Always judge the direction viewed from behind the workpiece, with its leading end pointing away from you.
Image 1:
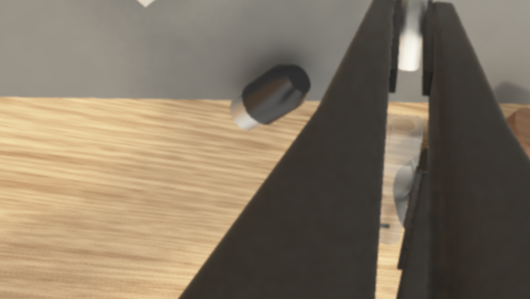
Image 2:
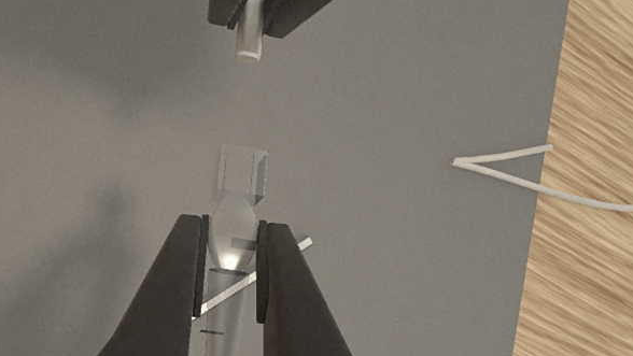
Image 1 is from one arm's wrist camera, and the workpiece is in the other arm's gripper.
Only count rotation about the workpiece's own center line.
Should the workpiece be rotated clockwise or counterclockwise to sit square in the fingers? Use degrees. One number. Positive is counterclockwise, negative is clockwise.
10.4
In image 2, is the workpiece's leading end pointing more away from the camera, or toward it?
away
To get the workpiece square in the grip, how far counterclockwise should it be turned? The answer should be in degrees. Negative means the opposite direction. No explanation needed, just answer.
10.4
